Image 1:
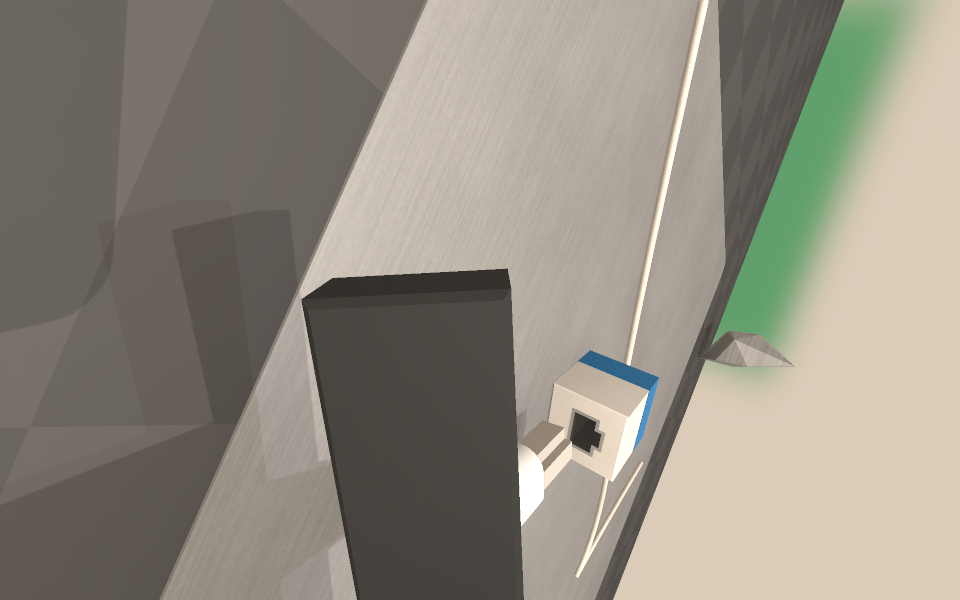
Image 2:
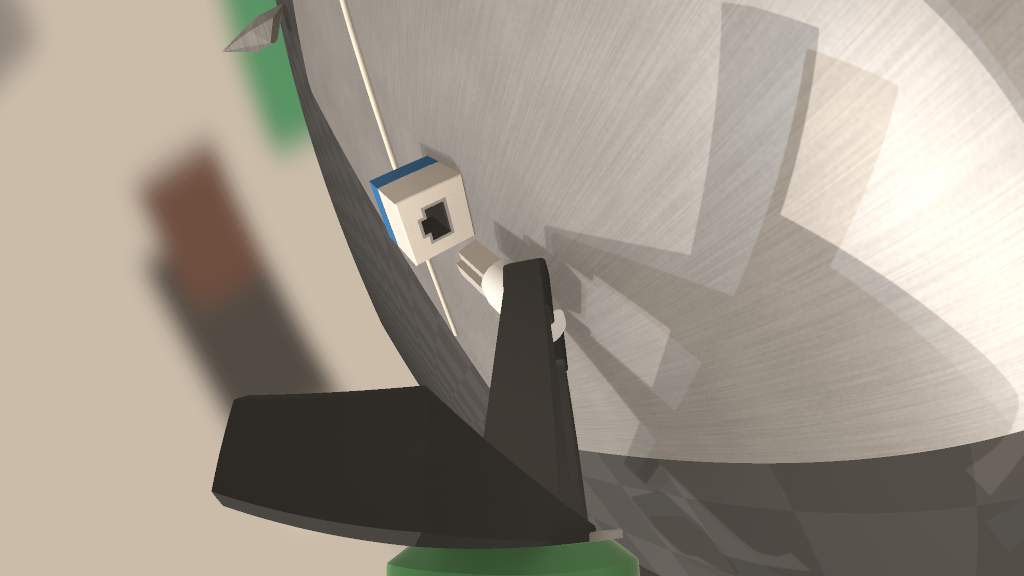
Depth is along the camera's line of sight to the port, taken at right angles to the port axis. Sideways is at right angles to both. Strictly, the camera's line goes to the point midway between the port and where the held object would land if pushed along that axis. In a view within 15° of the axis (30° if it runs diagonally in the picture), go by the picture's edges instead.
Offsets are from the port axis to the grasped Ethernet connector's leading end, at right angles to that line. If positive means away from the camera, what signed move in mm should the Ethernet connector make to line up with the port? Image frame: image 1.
+5.9 mm
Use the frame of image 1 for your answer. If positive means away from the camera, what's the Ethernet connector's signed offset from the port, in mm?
-5.9 mm
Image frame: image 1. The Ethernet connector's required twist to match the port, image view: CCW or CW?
CW
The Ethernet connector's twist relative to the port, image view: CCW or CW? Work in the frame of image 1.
CCW
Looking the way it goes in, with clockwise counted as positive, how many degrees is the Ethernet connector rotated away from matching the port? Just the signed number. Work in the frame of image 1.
-10
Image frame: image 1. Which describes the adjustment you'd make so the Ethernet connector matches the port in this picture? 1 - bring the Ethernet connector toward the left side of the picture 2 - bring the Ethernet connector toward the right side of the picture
2
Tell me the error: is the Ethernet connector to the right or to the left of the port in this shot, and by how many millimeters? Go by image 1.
To the left, 4.0 millimeters
